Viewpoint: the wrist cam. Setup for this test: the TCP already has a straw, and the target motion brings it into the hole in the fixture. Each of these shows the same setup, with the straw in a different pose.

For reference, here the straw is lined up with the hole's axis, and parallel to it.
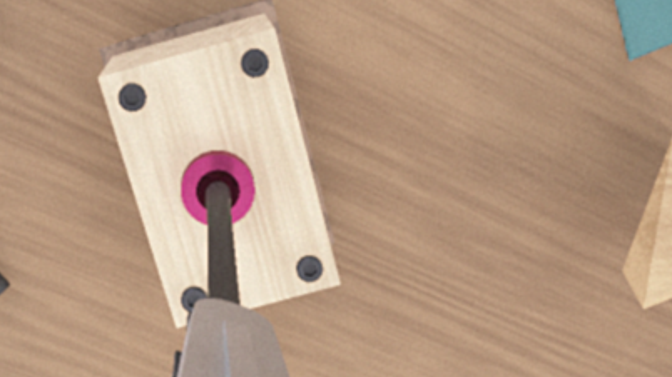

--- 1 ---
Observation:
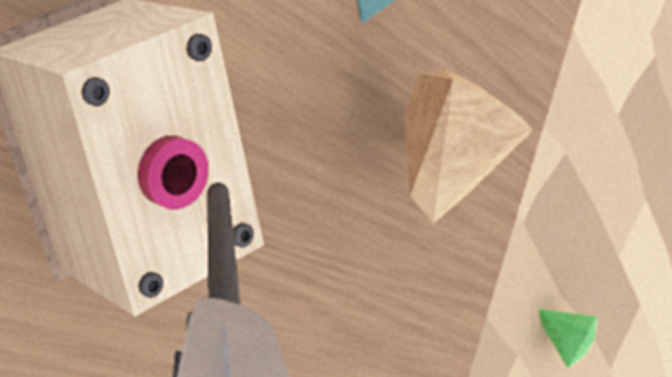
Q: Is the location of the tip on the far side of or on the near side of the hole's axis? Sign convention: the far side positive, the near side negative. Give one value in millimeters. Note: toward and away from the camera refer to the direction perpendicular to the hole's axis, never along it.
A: 2.2

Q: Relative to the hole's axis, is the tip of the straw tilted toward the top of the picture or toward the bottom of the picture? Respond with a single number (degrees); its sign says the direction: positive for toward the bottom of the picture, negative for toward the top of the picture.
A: -13

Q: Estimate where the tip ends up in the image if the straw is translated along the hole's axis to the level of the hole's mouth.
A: (186, 180)

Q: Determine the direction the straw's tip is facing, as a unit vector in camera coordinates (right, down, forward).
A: [-0.02, -0.30, 0.95]

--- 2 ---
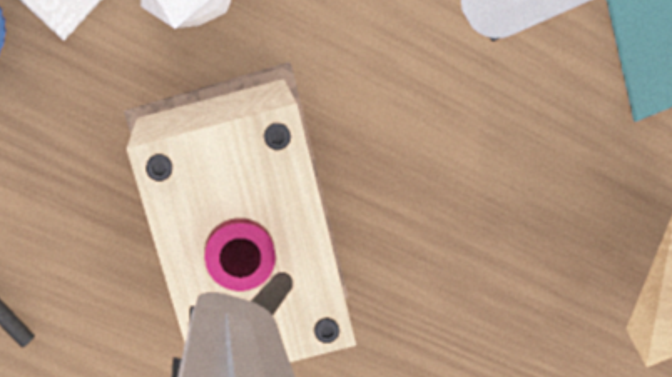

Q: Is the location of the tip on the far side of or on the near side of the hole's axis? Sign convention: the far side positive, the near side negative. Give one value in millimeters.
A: 3.9

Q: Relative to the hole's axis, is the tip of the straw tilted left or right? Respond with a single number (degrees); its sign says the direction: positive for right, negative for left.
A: 8

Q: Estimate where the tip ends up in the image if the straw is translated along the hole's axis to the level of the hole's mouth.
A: (279, 269)

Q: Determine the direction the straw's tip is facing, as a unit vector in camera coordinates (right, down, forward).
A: [0.15, -0.08, 0.99]

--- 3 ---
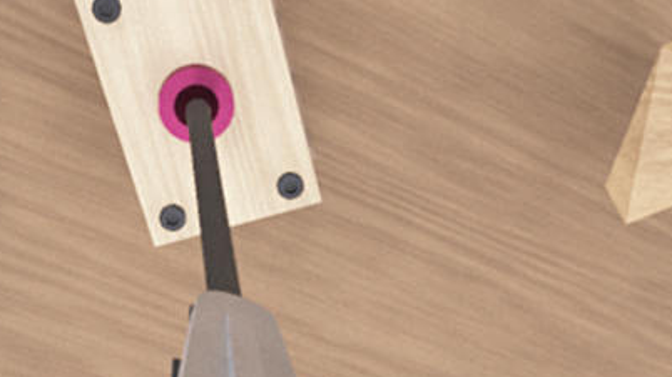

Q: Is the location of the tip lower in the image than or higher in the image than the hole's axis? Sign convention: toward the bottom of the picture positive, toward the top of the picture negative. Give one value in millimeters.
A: 0.1

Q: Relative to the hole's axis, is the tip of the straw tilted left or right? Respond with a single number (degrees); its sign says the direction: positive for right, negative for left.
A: -2

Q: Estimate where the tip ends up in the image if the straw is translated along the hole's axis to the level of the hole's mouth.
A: (197, 106)

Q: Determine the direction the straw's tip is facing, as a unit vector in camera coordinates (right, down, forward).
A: [-0.08, -0.48, 0.87]
